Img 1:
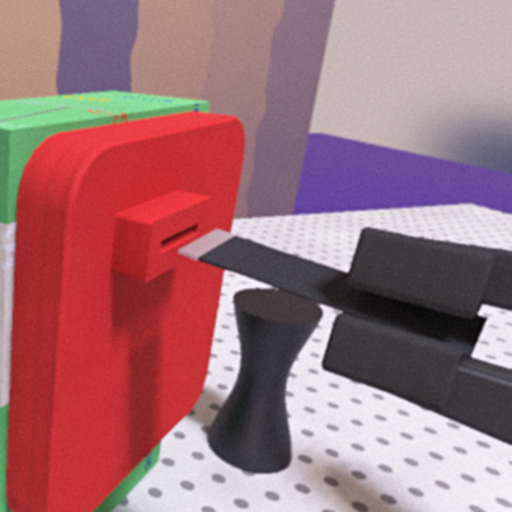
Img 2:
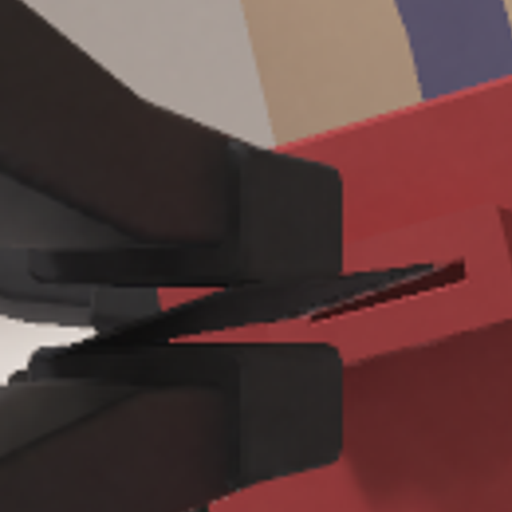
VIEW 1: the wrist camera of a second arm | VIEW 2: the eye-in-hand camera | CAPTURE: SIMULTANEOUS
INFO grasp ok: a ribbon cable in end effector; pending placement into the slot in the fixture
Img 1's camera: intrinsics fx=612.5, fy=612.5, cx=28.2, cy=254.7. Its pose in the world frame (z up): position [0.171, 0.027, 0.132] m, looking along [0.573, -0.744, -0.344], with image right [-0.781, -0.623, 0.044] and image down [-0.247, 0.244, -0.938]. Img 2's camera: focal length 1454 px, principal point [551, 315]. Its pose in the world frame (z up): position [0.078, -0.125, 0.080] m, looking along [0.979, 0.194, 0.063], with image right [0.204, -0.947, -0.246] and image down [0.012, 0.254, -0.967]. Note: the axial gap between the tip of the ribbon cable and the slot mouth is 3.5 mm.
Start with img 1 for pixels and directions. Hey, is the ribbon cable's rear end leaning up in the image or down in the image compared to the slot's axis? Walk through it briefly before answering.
Tip at [198, 240]
30 mm back along its center line: [364, 297]
If it were straight, that would be at [370, 283]
The difference has a component of 15.2 px down in the image
At about 6.13 px/mm, that's 15.2 / 6.13 = 2.5 mm
Its rear end leans asin(2.5 / 30) = 5° that way, so its tip points up in the image
Answer: down

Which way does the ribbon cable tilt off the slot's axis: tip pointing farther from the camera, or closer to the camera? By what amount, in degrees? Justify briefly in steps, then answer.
Tip at [198, 240]
30 mm back along its center line: [364, 297]
If it were straight, that would be at [370, 283]
The difference has a component of 0.7 px closer to the camera
At about 0.78 px/mm, that's 0.7 / 0.78 = 0.9 mm
Its rear end leans asin(0.9 / 30) = 2° that way, so its tip points farther from the camera
Answer: 2 degrees farther

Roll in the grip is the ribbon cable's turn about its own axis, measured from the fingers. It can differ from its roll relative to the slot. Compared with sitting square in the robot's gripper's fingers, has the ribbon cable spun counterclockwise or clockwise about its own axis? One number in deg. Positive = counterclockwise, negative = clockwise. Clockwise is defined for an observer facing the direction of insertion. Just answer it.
18

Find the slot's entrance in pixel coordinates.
[180, 237]

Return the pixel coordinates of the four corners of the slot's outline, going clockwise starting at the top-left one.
[161, 241], [199, 223], [198, 232], [160, 252]

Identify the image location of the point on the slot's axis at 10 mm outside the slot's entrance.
[230, 249]

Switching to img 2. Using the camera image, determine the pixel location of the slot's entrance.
[386, 291]

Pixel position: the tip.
[375, 289]

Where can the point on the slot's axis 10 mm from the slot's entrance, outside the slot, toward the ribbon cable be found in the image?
[352, 288]

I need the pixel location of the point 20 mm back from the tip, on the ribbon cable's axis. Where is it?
[291, 301]

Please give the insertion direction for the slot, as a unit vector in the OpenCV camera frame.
[0.20, 0.01, 0.98]

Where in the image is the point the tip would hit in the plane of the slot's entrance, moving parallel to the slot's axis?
[386, 290]

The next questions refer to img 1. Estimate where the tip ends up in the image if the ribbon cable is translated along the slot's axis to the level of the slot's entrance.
[181, 236]
